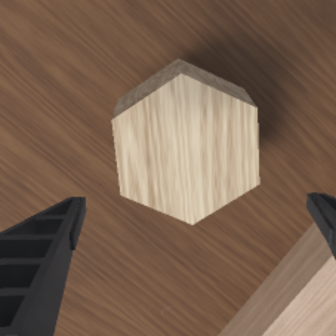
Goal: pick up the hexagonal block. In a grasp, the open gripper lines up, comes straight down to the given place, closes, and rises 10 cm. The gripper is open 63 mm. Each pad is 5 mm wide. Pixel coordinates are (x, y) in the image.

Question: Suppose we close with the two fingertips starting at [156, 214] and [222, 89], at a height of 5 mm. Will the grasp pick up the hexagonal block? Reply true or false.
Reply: false
